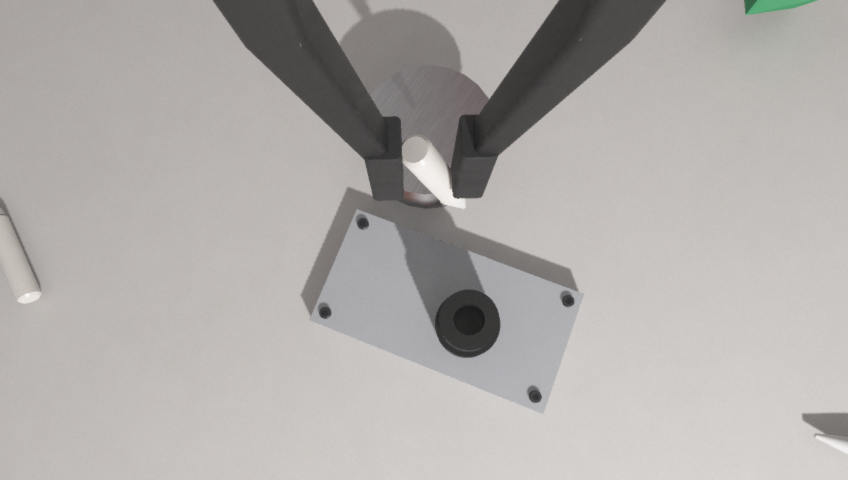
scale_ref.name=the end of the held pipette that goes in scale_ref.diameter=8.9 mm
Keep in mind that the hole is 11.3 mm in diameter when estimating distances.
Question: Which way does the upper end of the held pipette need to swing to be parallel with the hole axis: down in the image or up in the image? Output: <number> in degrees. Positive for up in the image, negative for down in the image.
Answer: 1

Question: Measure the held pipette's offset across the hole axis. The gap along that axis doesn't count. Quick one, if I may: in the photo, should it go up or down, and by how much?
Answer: Down, 40.7 mm

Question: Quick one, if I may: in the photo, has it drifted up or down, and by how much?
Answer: Up, 40.7 mm

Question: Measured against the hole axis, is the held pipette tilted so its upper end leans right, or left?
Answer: Left

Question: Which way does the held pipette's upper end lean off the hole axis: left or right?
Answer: Left

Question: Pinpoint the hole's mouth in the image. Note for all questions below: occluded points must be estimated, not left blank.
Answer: [469, 319]

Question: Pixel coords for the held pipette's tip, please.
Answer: [463, 206]

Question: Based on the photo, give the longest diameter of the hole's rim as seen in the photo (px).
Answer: 32

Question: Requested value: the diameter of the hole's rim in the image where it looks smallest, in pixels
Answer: 31

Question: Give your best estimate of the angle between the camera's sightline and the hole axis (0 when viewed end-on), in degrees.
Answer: 5

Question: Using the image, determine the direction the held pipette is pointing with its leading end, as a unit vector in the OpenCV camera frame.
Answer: [0.27, 0.19, 0.94]

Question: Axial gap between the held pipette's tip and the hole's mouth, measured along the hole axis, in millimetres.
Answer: Hard to tell when looking along the axis: probably 0 to 10 mm. A look from the side would help.

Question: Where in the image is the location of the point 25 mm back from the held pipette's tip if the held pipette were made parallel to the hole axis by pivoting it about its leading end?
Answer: [465, 185]

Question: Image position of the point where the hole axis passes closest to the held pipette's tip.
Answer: [469, 318]

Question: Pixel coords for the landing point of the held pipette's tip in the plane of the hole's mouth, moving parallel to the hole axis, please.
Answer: [463, 209]
